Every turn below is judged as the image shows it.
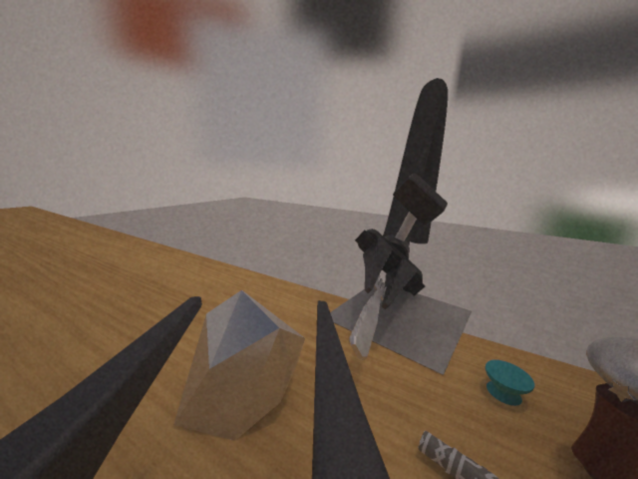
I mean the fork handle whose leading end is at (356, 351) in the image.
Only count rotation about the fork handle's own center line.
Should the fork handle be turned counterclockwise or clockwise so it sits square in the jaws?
counterclockwise
